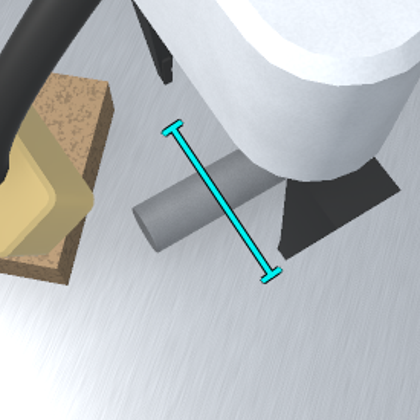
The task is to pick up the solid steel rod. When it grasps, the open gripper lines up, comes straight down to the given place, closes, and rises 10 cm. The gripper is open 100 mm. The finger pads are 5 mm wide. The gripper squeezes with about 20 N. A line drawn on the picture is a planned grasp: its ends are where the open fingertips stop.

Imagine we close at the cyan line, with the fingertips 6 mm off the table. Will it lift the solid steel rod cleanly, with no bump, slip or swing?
Yes
